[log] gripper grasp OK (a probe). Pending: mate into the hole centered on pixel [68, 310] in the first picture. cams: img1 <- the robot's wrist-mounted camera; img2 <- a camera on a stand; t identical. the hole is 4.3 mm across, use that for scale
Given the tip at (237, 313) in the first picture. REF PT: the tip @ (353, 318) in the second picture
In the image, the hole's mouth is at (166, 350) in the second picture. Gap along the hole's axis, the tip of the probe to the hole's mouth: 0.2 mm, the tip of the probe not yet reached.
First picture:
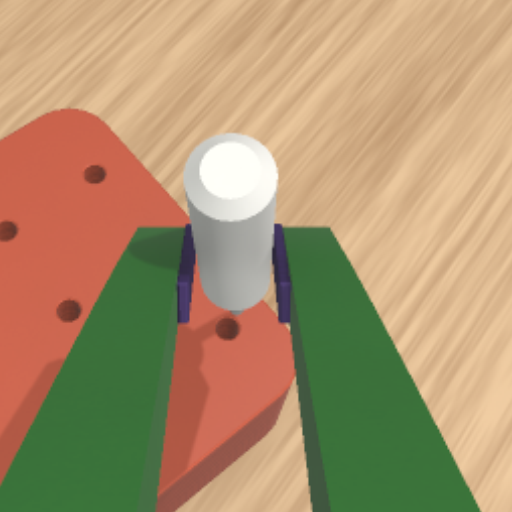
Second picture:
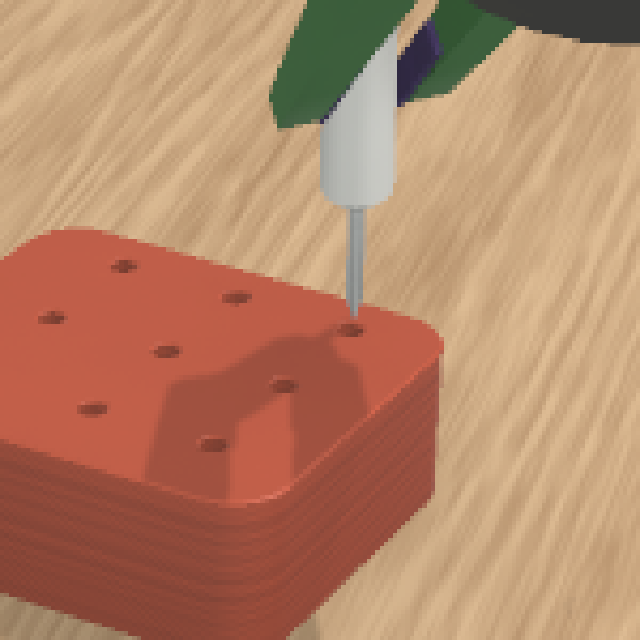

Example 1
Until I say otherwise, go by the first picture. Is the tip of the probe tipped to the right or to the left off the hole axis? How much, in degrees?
Right, 6 degrees
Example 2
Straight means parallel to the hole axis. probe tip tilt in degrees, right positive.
6
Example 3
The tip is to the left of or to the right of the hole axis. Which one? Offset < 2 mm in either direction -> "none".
Right
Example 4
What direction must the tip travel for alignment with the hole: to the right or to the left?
Left
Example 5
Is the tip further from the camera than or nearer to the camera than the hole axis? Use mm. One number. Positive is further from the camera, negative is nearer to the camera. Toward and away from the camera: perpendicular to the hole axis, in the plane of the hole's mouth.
0.0
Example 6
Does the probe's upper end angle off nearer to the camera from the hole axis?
Yes
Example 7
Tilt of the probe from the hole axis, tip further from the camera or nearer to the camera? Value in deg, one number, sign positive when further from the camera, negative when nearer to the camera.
+9
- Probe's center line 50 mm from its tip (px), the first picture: (233, 228)
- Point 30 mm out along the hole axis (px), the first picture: (57, 234)
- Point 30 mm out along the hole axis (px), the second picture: (172, 170)
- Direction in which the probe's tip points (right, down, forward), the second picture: [-0.07, 0.89, 0.46]
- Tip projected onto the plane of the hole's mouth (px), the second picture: (353, 319)
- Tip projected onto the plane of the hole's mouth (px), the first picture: (237, 313)
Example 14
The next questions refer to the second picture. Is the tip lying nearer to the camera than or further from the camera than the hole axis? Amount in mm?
Further, 11.3 mm
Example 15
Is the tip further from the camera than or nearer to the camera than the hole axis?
Further
